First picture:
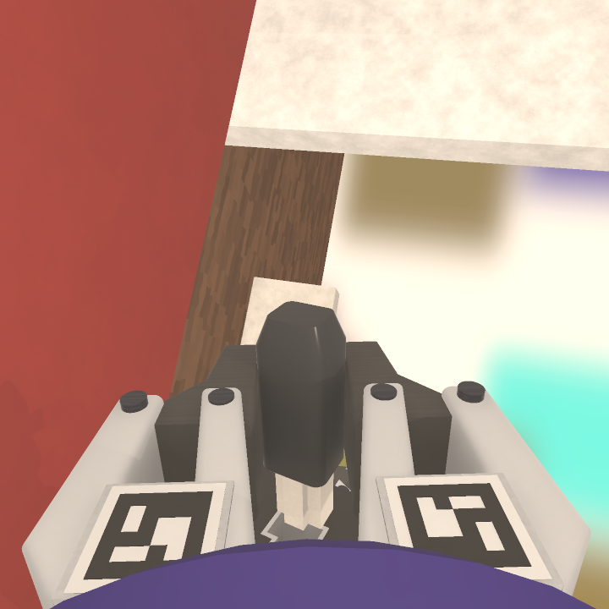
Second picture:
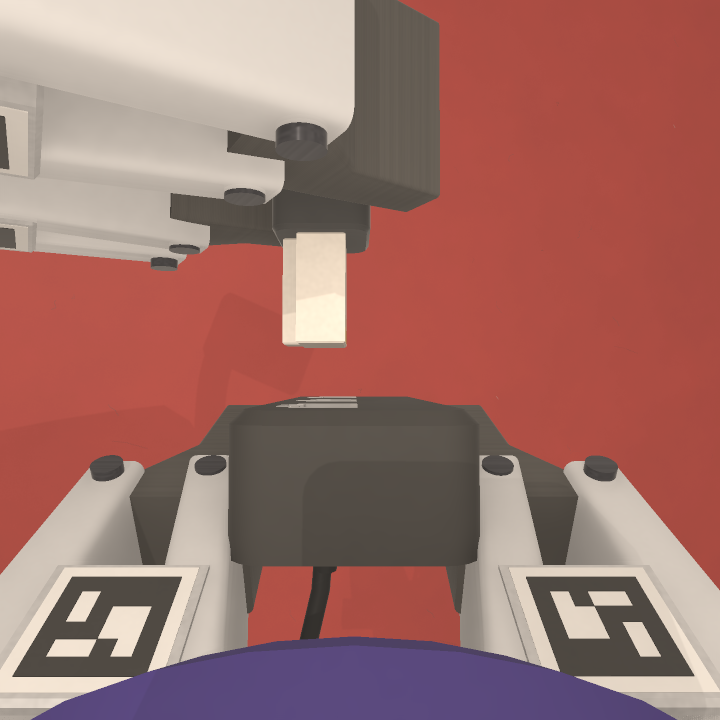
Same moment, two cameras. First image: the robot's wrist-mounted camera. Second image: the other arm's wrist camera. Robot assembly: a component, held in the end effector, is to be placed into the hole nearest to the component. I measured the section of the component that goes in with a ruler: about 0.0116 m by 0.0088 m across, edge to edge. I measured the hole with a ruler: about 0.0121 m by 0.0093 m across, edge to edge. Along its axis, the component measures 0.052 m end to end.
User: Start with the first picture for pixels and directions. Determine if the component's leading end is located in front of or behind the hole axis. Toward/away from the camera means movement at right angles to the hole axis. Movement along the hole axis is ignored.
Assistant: In front

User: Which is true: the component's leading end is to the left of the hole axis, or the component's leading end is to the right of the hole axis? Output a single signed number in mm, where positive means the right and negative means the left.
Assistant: 3

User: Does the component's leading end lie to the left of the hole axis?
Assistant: No
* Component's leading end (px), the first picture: [305, 510]
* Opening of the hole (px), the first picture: [295, 531]
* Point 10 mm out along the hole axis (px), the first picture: [293, 500]
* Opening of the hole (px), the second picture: [325, 405]
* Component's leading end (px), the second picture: [322, 345]
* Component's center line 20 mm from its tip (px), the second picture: [323, 207]
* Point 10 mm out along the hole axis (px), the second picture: [326, 338]
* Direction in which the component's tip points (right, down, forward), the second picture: [0.00, 1.00, -0.04]
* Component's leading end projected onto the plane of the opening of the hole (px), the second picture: [322, 406]
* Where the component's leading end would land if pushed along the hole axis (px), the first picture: [306, 537]
